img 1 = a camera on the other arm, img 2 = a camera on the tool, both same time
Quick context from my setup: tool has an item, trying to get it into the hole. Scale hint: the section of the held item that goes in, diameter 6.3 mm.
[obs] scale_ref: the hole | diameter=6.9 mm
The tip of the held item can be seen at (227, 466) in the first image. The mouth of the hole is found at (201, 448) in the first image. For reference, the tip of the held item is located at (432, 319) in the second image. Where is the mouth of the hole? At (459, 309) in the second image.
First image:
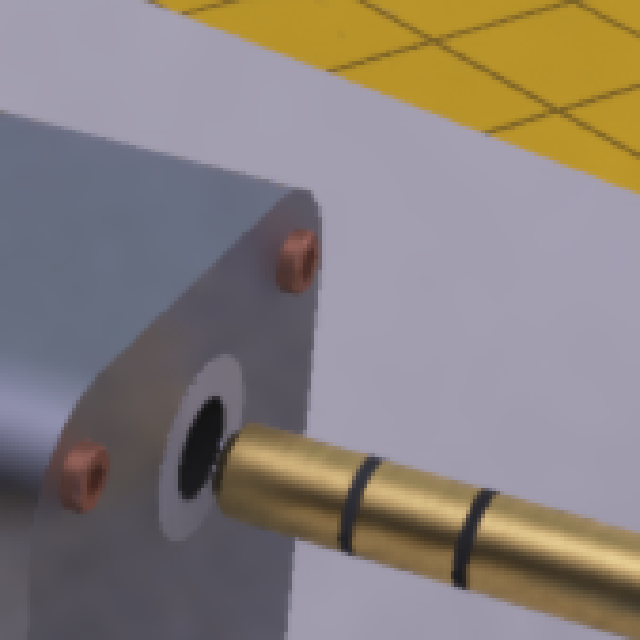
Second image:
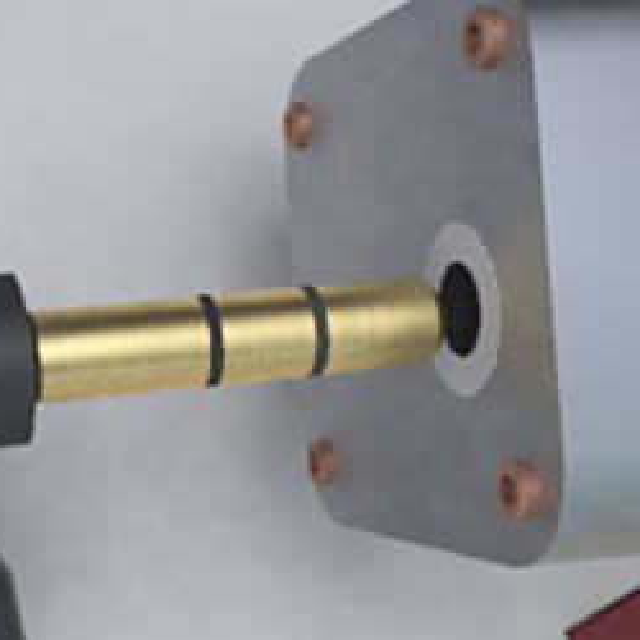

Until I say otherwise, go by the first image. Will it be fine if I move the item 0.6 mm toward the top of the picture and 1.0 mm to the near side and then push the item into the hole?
Yes. It's already straight, so go ahead.
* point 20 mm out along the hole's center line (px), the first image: (495, 537)
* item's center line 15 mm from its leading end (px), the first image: (447, 531)
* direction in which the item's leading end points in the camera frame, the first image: [-0.87, -0.30, 0.39]
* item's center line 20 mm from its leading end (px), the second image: (162, 345)
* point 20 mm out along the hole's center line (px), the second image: (188, 327)
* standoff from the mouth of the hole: 1.6 mm
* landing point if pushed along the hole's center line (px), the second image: (453, 317)
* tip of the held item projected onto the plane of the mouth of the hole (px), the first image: (203, 459)
